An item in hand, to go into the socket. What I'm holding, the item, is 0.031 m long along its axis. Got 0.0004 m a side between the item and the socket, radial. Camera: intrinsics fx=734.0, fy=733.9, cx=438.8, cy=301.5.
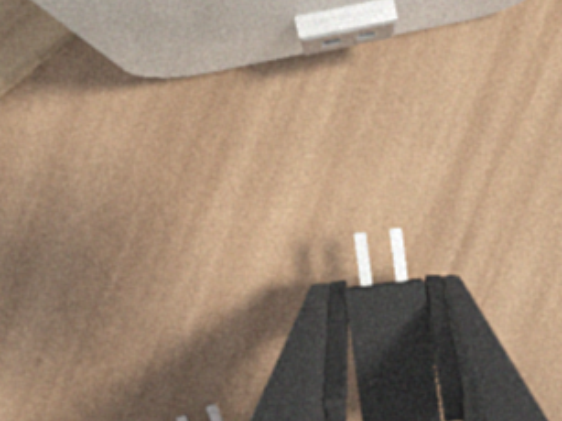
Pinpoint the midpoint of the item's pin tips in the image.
(377, 231)

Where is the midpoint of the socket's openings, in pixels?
(349, 39)

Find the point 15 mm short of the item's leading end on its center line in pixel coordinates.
(391, 335)

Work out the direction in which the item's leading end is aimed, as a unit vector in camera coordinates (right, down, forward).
[-0.12, -0.99, -0.07]

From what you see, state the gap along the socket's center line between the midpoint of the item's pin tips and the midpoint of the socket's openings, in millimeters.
27.6

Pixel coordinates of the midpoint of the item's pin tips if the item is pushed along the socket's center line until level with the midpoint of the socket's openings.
(331, 36)

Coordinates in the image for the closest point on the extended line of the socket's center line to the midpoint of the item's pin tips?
(393, 227)

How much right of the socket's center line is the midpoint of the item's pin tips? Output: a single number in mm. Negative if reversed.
-2.4

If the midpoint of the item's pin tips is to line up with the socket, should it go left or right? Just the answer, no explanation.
right

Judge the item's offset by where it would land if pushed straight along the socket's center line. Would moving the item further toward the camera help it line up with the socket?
No

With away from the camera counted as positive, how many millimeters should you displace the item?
3.4 mm

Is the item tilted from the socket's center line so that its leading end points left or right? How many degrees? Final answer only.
6° right

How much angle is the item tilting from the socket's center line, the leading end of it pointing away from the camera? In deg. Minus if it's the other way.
2
